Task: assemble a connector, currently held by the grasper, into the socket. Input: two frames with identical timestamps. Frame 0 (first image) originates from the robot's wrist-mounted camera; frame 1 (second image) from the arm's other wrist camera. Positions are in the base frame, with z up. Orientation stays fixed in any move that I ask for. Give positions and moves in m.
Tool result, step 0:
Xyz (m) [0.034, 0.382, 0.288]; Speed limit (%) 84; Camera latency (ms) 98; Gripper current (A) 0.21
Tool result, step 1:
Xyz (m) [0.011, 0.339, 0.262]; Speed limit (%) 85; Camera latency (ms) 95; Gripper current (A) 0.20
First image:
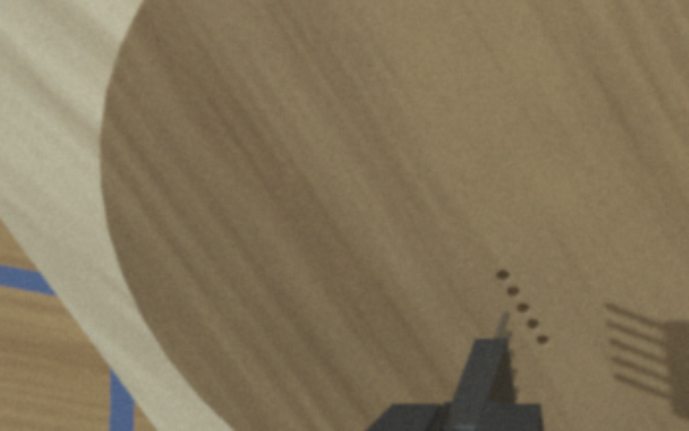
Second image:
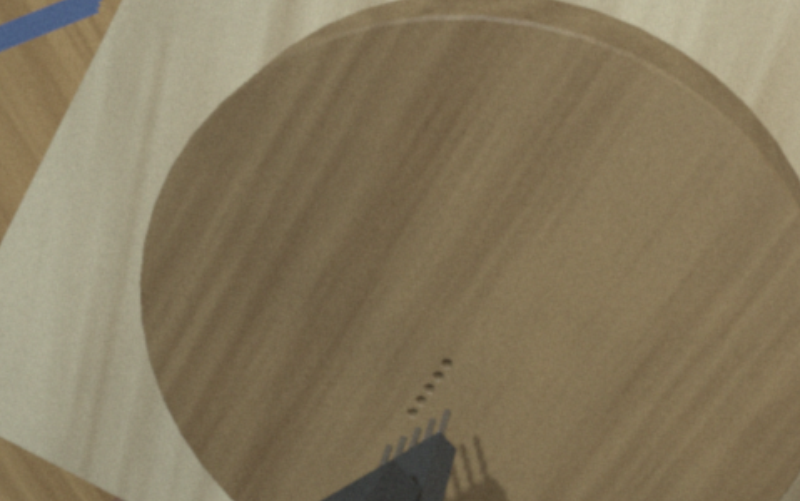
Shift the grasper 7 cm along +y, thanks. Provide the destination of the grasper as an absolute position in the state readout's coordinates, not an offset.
[0.011, 0.409, 0.262]
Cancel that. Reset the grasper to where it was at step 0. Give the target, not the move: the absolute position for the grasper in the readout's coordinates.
[0.034, 0.382, 0.288]
